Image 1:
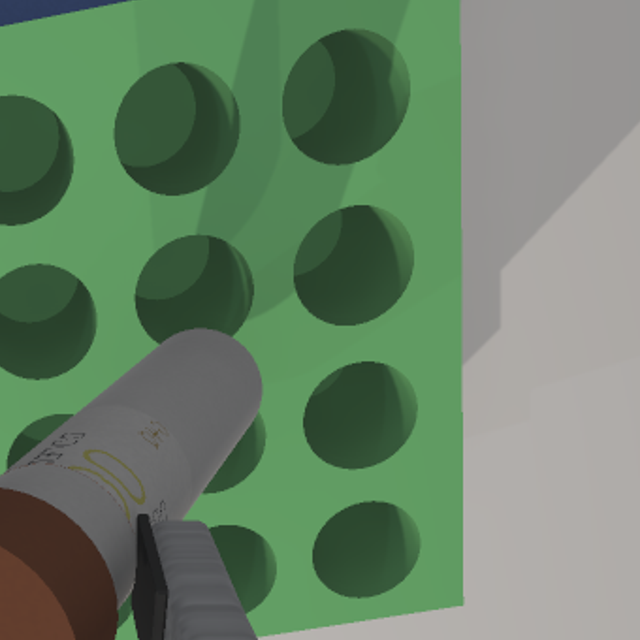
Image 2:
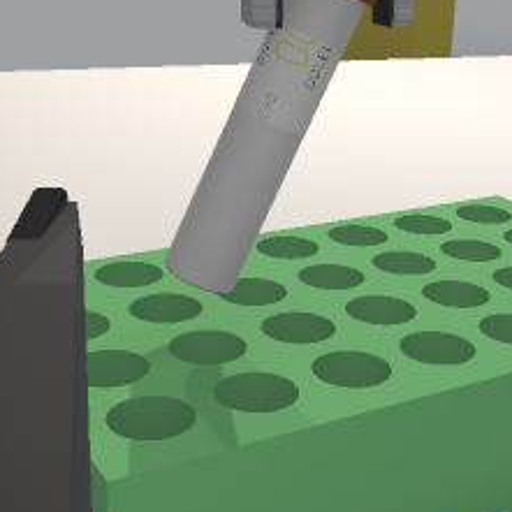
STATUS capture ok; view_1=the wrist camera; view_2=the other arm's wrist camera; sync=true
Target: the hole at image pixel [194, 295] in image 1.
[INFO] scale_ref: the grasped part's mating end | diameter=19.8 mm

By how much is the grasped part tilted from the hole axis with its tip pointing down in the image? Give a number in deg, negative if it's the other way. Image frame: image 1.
1
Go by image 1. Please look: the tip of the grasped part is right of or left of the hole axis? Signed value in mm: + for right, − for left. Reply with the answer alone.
-0.1
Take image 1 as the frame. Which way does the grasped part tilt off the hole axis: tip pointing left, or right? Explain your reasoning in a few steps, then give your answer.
Tip at (202, 386)
50 mm back along its center line: (108, 487)
If it were straight, that would be at (274, 505)
The difference has a component of 160.4 px left
At about 7.96 px/mm, that's 160.4 / 7.96 = 20.2 mm
Its tail end leans asin(20.2 / 50) = 24° that way, so its tip points right
=> right
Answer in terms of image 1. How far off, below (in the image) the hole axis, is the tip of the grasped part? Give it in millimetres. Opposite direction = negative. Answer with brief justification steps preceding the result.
Tip at (202, 386), hole at (194, 295)
Gap along the axis ≈ 14.7 mm
Pushed straight in, it lands at (188, 362)
Its miss has a component of 67.4 px down in the image
Scale that way ≈ 5.64 px/mm
Offset = 67.4 / 5.64 = 12.0 mm
=> 12.0
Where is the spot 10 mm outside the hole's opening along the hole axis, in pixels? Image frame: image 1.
(204, 308)
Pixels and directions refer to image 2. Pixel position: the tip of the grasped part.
(197, 277)
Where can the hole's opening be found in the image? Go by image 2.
(207, 346)
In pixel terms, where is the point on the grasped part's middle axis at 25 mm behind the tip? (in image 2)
(235, 194)
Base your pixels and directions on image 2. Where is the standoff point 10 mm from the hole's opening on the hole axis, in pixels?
(208, 311)
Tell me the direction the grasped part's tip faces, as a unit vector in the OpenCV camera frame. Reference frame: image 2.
[-0.43, 0.88, 0.19]
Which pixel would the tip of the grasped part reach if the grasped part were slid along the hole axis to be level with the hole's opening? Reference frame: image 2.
(196, 327)
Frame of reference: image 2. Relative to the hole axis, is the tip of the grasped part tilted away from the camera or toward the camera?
toward
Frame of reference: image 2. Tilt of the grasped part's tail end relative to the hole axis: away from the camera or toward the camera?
away
